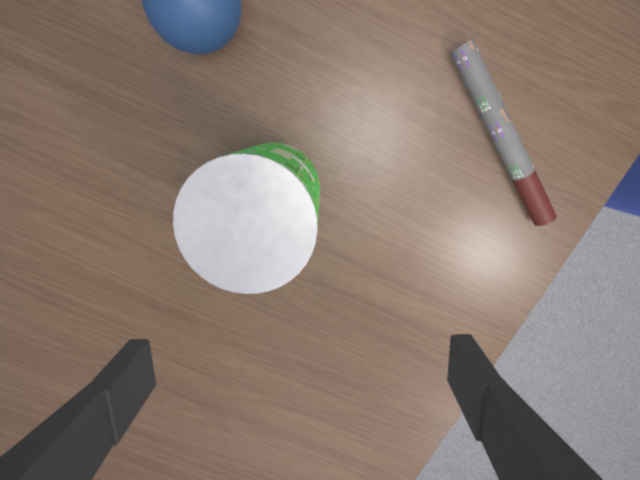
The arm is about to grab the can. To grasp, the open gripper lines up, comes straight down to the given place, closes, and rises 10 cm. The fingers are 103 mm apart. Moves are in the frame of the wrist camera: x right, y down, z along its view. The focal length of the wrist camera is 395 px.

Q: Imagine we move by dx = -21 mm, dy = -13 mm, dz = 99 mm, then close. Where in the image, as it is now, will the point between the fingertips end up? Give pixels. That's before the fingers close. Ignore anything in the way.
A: (273, 288)

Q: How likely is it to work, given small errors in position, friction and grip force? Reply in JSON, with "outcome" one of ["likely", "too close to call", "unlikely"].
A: {"outcome": "unlikely"}

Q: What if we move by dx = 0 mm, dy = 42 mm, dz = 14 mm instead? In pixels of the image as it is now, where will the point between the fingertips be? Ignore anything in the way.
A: (301, 458)

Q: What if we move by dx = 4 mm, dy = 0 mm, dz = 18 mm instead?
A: (313, 346)

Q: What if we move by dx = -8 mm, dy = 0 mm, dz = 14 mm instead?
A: (282, 349)

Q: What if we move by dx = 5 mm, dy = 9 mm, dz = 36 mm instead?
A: (316, 355)

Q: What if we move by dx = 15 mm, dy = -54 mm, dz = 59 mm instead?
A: (335, 216)

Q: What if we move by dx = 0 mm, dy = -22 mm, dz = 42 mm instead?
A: (304, 283)

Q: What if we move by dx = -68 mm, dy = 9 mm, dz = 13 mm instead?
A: (124, 374)

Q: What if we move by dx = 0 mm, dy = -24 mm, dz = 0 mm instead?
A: (300, 290)
